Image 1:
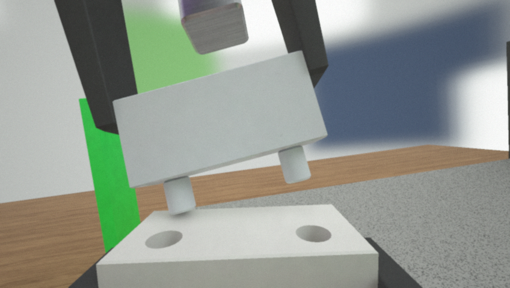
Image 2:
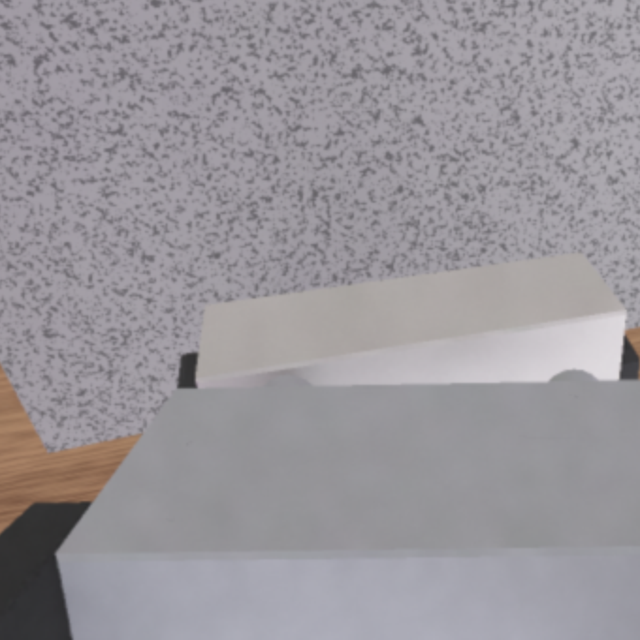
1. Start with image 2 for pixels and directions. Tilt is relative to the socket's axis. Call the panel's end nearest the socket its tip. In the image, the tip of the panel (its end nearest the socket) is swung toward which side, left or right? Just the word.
right

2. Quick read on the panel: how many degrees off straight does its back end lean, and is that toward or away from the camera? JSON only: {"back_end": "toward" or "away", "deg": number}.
{"back_end": "toward", "deg": 14}

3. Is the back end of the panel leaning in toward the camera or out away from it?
toward

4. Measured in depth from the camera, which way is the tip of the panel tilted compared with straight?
Away from the camera

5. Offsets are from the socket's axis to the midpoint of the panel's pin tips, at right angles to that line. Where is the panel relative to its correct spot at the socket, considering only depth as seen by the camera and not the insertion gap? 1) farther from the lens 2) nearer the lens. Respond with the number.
2

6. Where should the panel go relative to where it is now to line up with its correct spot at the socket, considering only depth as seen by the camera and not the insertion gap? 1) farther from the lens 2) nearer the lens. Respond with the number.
1
